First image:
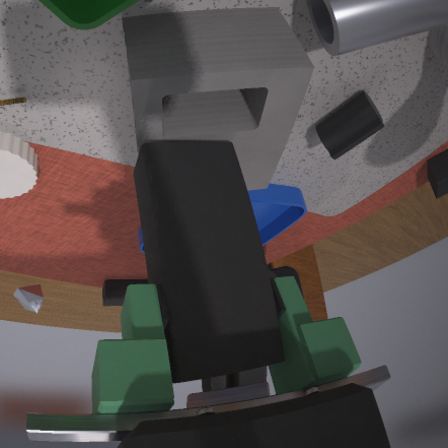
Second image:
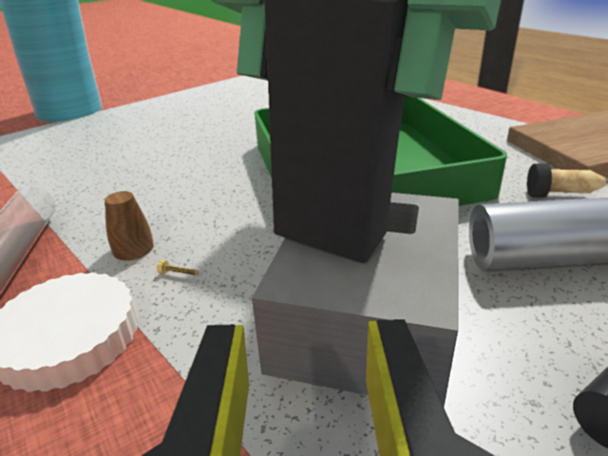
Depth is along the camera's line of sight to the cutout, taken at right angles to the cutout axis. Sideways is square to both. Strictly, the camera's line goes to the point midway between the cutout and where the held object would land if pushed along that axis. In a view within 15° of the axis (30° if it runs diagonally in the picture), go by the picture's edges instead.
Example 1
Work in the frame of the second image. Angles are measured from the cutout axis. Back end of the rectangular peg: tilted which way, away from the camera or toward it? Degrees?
Toward the camera, 2.8°
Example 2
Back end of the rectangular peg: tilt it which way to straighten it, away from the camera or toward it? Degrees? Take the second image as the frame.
Away from the camera, 2.8°
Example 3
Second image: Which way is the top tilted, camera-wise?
Toward the camera.
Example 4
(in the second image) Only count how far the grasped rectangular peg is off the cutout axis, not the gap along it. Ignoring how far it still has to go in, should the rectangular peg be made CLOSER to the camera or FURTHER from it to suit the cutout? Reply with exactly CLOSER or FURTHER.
FURTHER
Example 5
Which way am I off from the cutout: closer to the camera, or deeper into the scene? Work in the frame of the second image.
Closer to the camera.
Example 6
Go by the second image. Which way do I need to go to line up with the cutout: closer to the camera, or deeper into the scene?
Deeper into the scene.
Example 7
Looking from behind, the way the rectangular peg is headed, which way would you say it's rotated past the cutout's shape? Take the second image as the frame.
Clockwise.
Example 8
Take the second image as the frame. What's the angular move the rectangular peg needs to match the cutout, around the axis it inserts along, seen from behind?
12.6 degrees counterclockwise
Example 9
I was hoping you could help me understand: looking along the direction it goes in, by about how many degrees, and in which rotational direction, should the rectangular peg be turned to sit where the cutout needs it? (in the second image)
12.6° counterclockwise
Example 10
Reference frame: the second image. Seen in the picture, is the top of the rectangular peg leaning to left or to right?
right
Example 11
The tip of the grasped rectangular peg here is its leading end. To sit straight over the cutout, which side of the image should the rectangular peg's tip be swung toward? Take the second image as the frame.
Right
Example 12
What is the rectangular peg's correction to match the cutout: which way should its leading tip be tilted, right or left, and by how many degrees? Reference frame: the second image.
Right, 2.8 degrees
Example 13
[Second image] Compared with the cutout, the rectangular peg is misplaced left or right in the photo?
Left
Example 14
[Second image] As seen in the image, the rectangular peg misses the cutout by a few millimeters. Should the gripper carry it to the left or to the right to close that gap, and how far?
To the right, 16.5 mm
